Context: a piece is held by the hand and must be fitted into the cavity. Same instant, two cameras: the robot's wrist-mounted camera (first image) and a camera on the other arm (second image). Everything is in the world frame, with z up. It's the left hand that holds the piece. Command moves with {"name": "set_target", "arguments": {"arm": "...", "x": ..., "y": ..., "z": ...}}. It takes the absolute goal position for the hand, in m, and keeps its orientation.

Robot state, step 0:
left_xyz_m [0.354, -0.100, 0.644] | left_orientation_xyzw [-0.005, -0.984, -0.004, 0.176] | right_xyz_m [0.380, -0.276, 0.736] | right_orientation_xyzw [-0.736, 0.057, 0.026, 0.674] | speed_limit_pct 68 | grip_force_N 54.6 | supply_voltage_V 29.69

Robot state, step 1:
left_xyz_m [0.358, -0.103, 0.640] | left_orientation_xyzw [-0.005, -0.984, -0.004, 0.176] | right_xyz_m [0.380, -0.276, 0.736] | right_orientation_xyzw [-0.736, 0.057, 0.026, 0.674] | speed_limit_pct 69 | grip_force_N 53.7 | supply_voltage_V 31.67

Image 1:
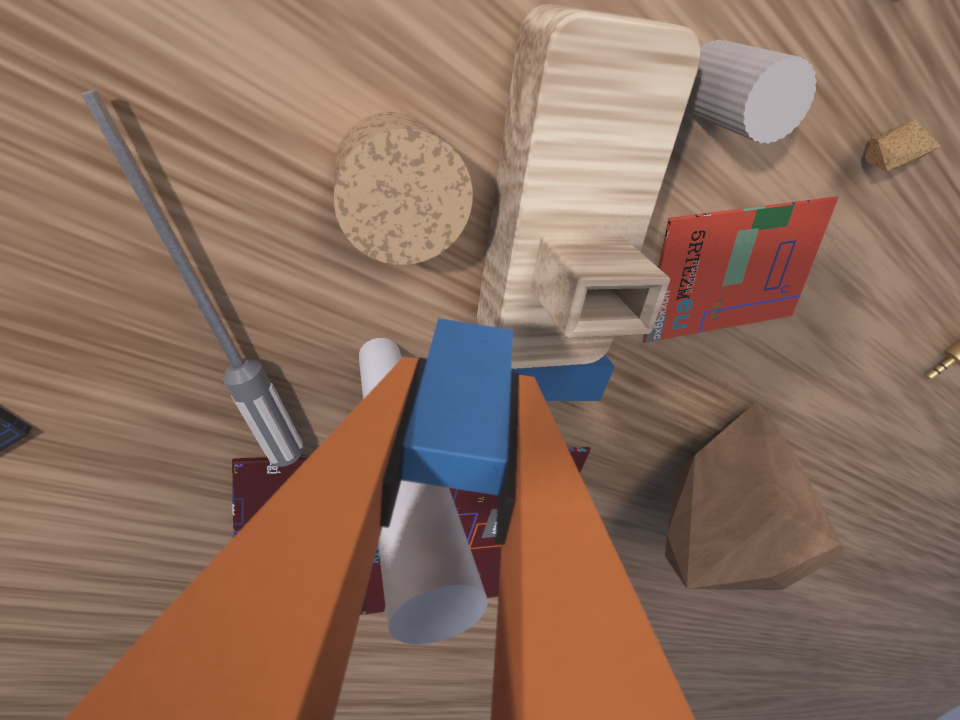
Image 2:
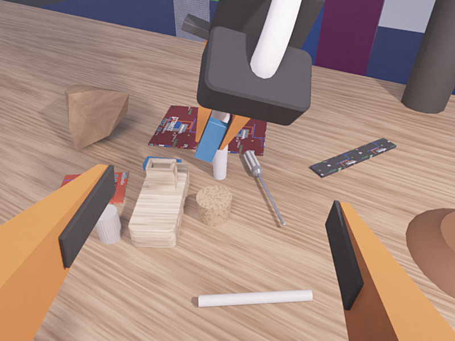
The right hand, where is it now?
[0.380, -0.276, 0.736]
